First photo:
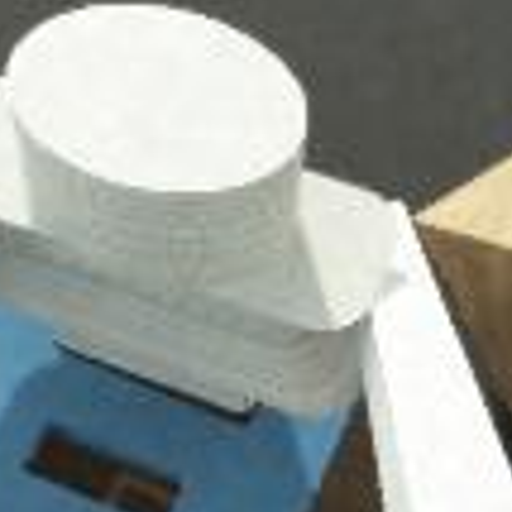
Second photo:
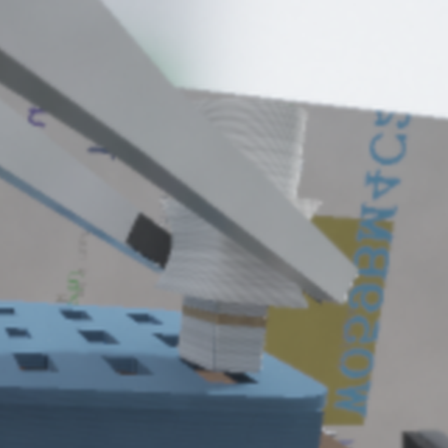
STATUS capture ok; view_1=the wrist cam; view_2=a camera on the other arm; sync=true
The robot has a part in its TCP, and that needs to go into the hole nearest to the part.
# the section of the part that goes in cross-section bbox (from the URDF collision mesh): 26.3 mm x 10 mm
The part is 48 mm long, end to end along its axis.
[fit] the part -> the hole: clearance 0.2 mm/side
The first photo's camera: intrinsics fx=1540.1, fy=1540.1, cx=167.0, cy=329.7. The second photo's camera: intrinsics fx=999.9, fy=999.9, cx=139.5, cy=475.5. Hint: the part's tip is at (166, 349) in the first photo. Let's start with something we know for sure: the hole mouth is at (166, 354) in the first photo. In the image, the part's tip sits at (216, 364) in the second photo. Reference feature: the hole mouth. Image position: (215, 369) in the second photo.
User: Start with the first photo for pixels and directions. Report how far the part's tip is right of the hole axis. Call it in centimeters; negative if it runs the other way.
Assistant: 0.0
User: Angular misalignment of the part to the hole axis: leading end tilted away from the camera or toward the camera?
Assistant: Toward
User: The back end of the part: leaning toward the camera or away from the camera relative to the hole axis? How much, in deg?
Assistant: Away, 3 degrees
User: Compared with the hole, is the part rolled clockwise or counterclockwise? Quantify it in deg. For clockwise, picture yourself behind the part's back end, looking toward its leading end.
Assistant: 0 degrees
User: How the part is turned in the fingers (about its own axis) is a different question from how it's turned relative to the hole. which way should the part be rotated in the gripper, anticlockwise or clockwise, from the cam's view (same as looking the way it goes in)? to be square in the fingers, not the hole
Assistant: anticlockwise
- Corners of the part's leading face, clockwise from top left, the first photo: (92, 287), (273, 353), (243, 414), (60, 345)
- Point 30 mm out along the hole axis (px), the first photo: (175, 222)
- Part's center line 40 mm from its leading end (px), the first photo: (157, 146)
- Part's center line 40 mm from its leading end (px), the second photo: (238, 155)
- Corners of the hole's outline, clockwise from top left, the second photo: (174, 356), (222, 358), (261, 384), (208, 382)
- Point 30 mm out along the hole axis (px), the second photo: (231, 215)
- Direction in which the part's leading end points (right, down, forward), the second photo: [-0.09, 0.97, 0.21]
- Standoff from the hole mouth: 0.1 cm
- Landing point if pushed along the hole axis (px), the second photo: (216, 369)
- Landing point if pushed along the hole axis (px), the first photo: (165, 353)
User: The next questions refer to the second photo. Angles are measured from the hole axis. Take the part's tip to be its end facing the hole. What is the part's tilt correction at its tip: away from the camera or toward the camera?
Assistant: The tip needs 4° away from the camera.
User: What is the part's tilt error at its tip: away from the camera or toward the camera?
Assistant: The tip is off by 4° toward the camera.
